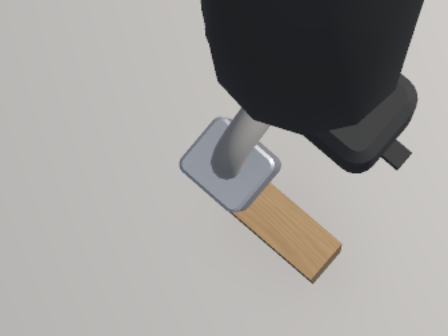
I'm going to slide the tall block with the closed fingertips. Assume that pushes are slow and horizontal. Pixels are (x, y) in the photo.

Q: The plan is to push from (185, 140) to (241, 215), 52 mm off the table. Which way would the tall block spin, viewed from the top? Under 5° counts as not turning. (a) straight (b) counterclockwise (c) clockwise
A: b
